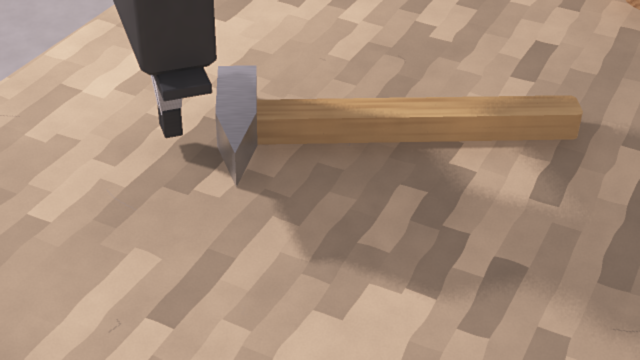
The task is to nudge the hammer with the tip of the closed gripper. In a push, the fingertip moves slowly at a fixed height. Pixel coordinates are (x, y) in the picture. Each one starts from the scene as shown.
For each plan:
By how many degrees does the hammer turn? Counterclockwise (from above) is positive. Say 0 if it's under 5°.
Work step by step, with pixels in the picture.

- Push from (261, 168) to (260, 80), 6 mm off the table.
Center of mass: (259, 115)
Looking along the push, its line passes 1 mm right of the center of mass.
The fingertip meets that side 74° from head-on, so it slides along it, and the force ends up right of the center of mass.
That turns it counterclockwise.
Answer: 35

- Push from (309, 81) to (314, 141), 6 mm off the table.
Center of mass: (259, 115)
Looking along the push, its line passes 31 mm left of the center of mass.
Pushing on the left turns it clockwise.
Answer: -38

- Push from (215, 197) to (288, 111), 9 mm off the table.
Center of mass: (259, 115)
Looking along the push, its line passes 12 mm right of the center of mass.
Pushing on the right turns it counterclockwise.
Answer: 50

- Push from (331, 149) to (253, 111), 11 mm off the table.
Center of mass: (259, 115)
Looking along the push, its line passes 1 mm right of the center of mass.
The fingertip meets that side 47° from head-on, so it slides along it, and the force ends up right of the center of mass.
That turns it counterclockwise.
Answer: 16

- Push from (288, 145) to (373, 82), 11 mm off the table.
Center of mass: (259, 115)
Looking along the push, its line passes 31 mm right of the center of mass.
Pushing on the right turns it counterclockwise.
Answer: 36

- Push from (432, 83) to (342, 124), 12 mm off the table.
Center of mass: (259, 115)
Looking along the push, its line passes 37 mm left of the center of mass.
Pushing on the left turns it clockwise.
Answer: -25
